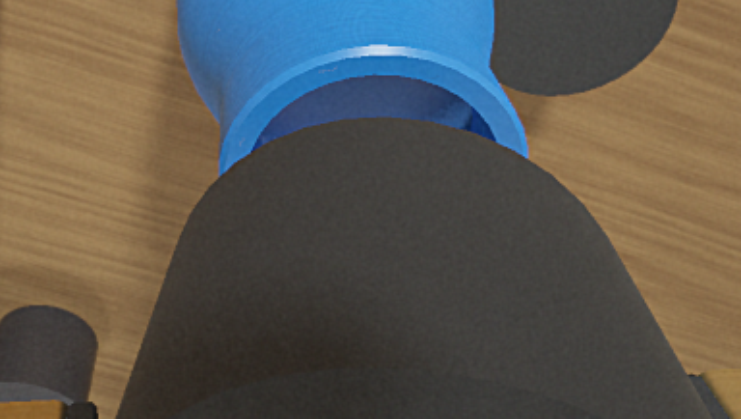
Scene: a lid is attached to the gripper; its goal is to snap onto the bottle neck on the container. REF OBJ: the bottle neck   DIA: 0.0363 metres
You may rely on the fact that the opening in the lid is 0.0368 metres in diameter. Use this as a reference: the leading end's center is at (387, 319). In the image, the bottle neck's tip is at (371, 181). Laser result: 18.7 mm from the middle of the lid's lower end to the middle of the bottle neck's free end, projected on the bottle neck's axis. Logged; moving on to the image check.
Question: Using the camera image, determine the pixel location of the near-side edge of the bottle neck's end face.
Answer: (343, 59)

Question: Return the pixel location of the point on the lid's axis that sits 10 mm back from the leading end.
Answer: (395, 411)

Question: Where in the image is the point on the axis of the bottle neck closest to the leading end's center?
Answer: (407, 320)

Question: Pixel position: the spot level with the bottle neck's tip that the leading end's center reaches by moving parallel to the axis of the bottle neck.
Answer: (356, 180)

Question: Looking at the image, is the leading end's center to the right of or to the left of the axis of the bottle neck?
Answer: left

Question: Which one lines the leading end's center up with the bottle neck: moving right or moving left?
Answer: right

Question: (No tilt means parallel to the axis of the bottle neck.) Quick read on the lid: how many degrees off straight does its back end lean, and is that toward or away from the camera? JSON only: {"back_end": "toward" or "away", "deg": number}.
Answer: {"back_end": "toward", "deg": 11}

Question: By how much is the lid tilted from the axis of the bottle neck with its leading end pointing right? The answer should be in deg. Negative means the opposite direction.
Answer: 6

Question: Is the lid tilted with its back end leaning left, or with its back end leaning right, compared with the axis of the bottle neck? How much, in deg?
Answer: left, 6°

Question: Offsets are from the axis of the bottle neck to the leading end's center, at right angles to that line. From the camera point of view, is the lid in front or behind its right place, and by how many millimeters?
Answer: In front, 0.6 mm

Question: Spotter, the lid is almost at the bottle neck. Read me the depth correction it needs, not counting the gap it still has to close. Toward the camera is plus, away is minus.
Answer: -0.6 mm
